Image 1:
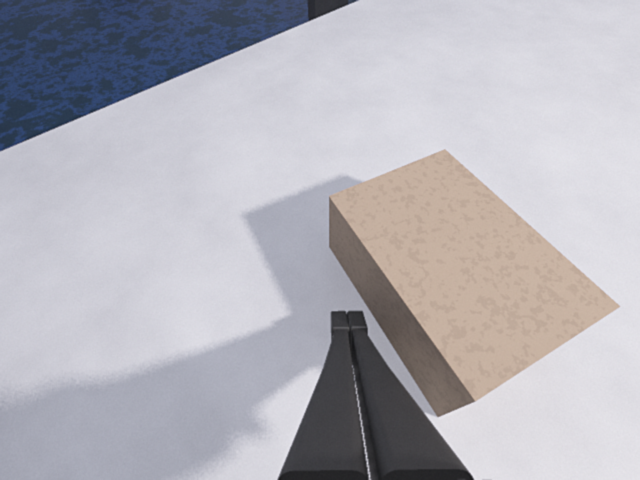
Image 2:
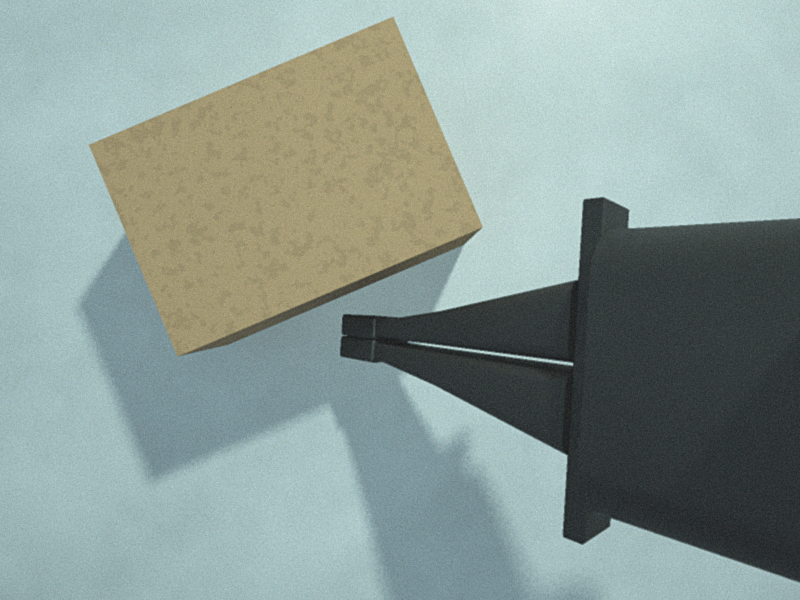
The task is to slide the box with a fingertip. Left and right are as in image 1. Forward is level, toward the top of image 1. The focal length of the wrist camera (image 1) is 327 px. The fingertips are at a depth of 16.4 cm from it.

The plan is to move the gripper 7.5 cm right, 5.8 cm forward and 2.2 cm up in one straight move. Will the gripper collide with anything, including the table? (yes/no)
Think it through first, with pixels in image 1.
Path of the gripper's tip: (346, 327) to (482, 207)
Height above the table: 0.7 cm to 2.9 cm
After 0.9 cm, a finger hits the box at (375, 300).
Answer: yes
